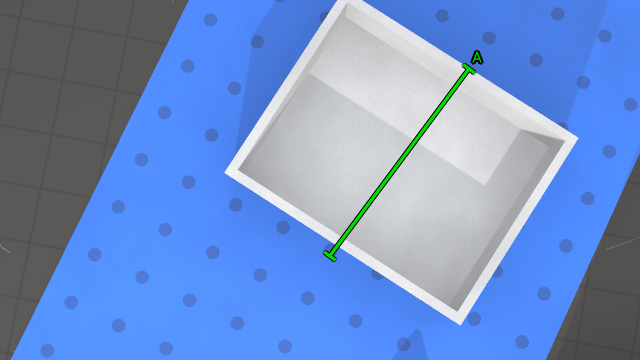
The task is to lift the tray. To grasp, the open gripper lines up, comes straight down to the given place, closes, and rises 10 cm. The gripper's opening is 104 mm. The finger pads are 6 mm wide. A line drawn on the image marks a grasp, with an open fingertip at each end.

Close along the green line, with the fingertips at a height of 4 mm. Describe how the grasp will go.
It's held firmly, and lifts cleanly.

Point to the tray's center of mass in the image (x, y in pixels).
[397, 159]
